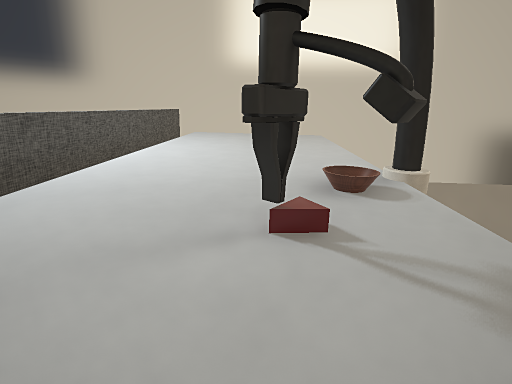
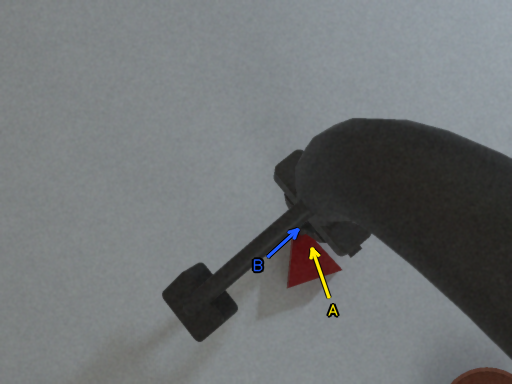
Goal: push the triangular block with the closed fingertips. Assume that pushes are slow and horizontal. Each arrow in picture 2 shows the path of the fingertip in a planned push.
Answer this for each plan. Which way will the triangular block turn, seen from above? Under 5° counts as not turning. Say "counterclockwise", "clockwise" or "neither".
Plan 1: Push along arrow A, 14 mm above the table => counterclockwise
